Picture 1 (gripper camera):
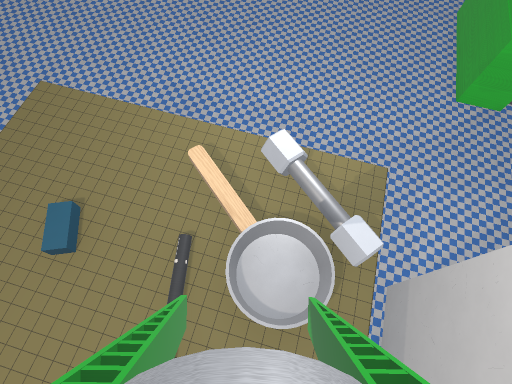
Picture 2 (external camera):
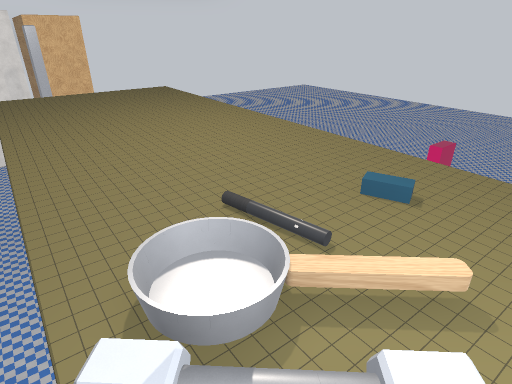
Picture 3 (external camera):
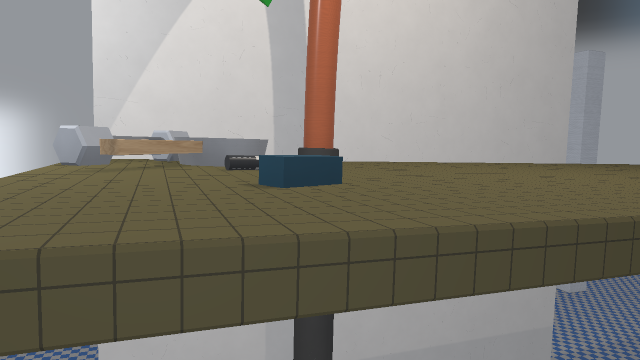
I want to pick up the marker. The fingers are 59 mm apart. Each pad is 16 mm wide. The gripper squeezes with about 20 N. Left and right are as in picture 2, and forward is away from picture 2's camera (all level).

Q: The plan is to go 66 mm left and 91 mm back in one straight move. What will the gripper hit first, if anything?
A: Nothing
